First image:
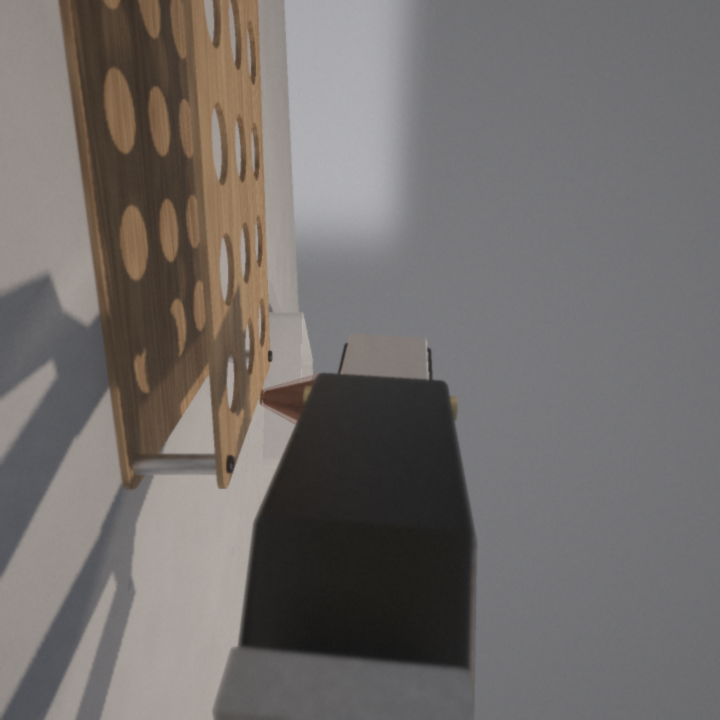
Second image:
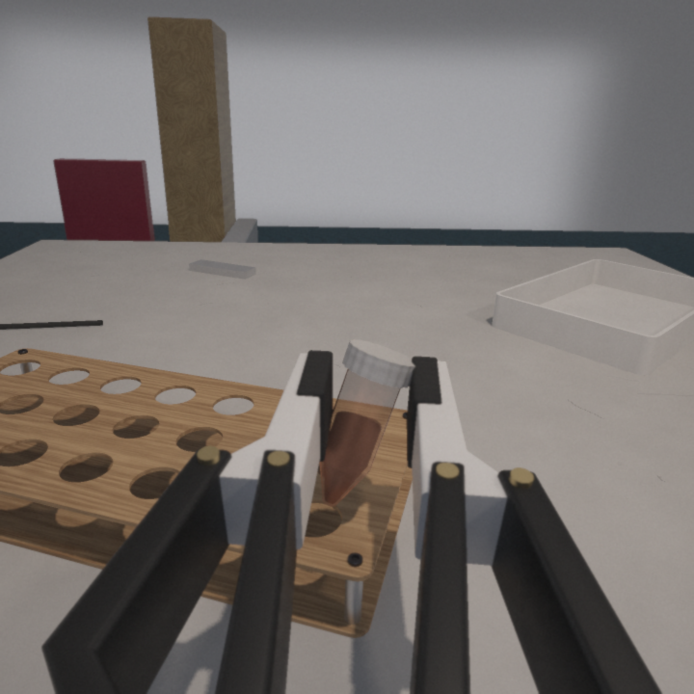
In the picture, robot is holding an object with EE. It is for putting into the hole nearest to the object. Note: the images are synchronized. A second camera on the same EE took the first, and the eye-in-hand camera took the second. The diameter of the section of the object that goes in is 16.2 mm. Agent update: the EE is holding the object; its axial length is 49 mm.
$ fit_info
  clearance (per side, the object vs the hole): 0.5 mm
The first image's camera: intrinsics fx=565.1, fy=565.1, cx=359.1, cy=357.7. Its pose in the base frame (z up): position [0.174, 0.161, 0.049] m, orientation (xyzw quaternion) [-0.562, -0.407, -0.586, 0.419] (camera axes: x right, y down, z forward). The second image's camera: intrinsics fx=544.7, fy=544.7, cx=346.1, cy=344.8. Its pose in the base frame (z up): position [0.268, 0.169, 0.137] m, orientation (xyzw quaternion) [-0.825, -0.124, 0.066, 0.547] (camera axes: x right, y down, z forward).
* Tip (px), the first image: (261, 397)
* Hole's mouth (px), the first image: (233, 379)
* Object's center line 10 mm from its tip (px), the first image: (299, 401)
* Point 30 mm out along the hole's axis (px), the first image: (353, 379)
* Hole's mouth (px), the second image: (314, 517)
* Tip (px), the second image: (329, 503)
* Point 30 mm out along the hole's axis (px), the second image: (314, 433)
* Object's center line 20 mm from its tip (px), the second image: (350, 443)
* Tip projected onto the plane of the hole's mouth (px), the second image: (328, 520)
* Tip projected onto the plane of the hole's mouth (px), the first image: (234, 396)

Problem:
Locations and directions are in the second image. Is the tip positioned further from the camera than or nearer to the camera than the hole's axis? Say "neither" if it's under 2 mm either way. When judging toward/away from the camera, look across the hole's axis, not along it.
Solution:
neither

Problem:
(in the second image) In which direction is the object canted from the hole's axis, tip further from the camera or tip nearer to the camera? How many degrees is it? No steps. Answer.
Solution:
11° nearer

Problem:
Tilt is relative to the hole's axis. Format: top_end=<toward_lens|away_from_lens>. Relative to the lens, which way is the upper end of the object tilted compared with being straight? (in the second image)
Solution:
top_end=away_from_lens

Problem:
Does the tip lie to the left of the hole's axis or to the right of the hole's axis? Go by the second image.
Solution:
Right

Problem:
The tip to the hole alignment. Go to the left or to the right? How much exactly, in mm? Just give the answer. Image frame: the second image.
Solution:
4.5 mm left

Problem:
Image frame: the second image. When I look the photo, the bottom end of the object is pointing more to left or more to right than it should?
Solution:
left

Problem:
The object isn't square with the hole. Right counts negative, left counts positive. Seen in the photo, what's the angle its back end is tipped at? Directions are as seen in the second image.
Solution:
-18°

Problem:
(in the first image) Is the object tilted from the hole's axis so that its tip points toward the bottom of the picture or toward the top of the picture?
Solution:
Up

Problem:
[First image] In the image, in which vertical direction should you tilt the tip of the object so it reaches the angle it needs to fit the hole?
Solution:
Down
